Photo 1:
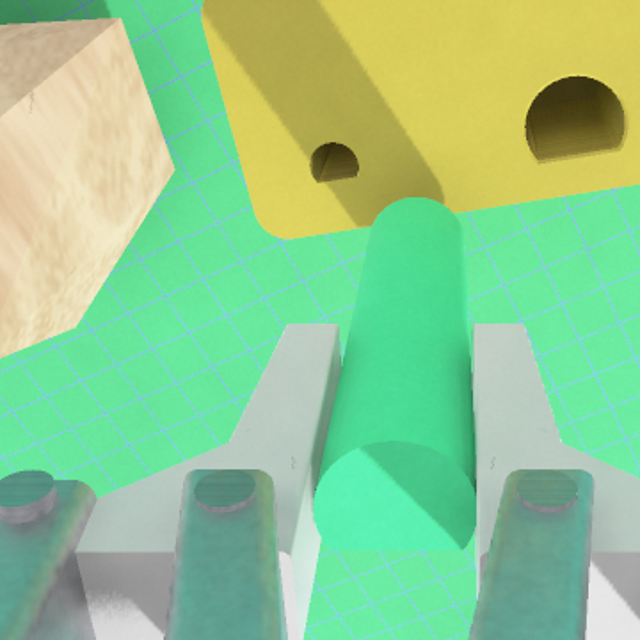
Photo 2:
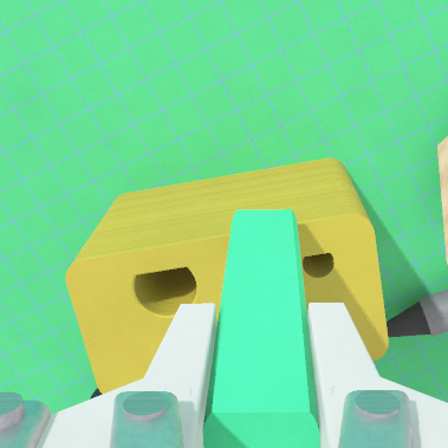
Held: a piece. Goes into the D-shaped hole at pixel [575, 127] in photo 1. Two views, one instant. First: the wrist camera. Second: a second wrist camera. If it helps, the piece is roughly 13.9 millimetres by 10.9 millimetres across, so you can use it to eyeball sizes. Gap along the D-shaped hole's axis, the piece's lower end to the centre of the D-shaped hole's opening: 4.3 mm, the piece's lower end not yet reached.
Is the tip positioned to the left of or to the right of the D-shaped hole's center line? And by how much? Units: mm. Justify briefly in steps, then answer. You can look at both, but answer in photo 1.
Tip at x=416, y=243, D-shaped hole at x=575, y=127
Gap along the axis ≈ 4.3 mm
Pushed straight in, it lands at x=418, y=232
Its miss has a component of 166.1 px left
Scale that way ≈ 6.95 px/mm
Offset = 166.1 / 6.95 = 23.9 mm
Answer: 23.9 mm left
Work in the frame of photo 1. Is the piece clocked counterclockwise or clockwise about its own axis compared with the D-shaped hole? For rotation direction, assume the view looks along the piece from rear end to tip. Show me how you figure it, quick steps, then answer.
Across its tip, its midline runs from x=368, y=243 to x=464, y=243
Matched to the D-shaped hole, that would run from x=369, y=251 to x=464, y=235
So it's rolled about 10° clockwise
Answer: Clockwise
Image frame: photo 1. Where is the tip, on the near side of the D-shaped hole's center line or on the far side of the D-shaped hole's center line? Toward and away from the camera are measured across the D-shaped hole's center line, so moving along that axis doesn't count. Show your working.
Photo 1: tip at x=416, y=243, D-shaped hole at x=575, y=127
Photo 2: tip at x=264, y=227, D-shaped hole at x=165, y=288
Let g be the gap along the axis, d the offset away from photo 1's camera, and s the offset to the right in photo 1
s ≈ -23.9 mm
In photo 1 it looks 7.0 mm out along the axis: 0.29 g + 0.92 d + 0.27 s = 7.0
In photo 2 it looks -18.1 mm out along the axis: 0.44 g - 0.81 d + 0.38 s = -18.1
Solving: g = 4.1 mm, d = 13.3 mm
Answer: Far side
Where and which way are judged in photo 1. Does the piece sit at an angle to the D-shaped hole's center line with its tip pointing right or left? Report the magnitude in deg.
1° left
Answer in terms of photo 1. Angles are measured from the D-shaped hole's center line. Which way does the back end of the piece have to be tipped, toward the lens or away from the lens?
Away from the lens
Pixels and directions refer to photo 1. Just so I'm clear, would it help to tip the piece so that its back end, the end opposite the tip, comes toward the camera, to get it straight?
No
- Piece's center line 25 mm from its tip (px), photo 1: x=411, y=313
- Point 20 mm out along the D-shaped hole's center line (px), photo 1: x=591, y=172
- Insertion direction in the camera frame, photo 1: [0.01, -0.47, 0.88]
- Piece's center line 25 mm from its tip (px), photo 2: x=263, y=280
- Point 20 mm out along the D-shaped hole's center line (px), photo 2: x=151, y=331
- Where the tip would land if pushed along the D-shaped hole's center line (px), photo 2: x=264, y=220
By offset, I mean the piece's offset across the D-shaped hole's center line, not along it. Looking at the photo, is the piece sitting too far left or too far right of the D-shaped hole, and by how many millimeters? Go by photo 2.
Too far right, 18.9 mm
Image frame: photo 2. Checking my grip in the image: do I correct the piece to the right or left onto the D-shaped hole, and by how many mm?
Left, 18.9 mm
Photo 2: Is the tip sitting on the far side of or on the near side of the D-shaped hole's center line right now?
Near side
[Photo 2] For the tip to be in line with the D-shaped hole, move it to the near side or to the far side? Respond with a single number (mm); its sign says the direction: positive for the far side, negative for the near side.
19.8
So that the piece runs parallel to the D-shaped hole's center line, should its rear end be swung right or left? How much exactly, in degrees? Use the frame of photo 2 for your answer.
0°
